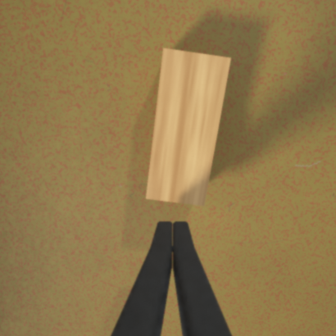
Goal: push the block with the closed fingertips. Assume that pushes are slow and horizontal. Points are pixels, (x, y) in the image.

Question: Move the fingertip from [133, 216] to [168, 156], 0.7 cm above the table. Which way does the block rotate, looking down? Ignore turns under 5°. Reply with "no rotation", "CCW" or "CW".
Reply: no rotation
